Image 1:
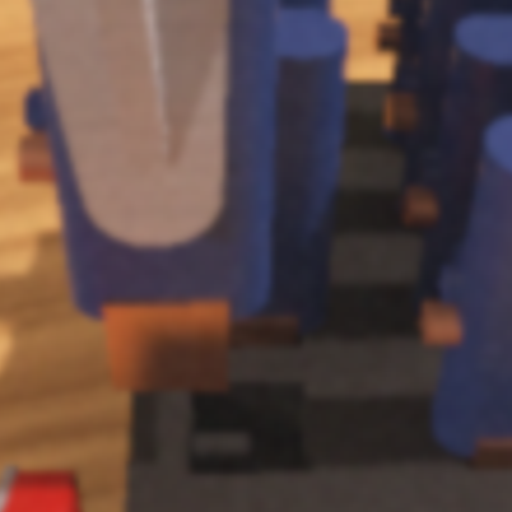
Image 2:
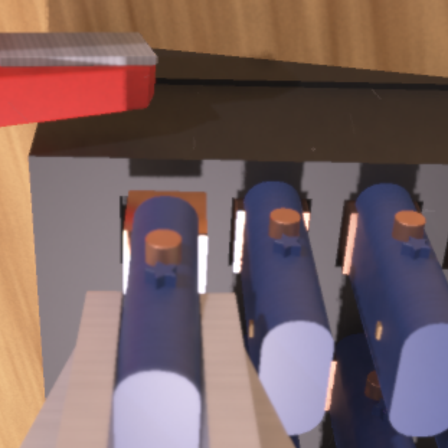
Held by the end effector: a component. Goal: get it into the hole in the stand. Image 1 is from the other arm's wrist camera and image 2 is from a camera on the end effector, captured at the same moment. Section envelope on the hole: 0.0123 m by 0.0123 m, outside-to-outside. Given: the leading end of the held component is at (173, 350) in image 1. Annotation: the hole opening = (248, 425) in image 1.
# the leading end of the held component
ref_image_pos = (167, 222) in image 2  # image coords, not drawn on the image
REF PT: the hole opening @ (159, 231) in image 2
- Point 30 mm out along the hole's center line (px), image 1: (251, 200)
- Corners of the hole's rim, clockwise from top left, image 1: (190, 381), (305, 380), (311, 473), (188, 474)
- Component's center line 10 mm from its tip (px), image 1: (168, 277)
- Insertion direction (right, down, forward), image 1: [-0.05, 0.65, 0.76]
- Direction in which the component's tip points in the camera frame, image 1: [-0.05, 0.63, 0.77]
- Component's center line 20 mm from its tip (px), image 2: (163, 302)
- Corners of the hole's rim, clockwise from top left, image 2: (119, 195), (200, 197), (197, 265), (120, 263)
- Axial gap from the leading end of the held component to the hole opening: 10.3 mm
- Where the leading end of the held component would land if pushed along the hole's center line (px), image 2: (167, 189)
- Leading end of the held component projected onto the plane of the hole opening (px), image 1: (177, 418)
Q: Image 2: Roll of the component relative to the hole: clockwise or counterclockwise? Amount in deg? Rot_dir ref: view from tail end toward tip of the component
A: 0°
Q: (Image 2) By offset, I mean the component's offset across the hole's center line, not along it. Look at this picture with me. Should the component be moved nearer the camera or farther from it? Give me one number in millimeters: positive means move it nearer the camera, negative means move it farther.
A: -7.4 mm
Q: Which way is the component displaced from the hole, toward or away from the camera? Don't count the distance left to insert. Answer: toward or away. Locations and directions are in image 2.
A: toward
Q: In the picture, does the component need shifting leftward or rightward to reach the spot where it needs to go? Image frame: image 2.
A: It needs shifting leftward.
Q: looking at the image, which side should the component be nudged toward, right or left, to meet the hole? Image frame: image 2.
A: left
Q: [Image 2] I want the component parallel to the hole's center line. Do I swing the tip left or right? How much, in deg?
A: 1° left
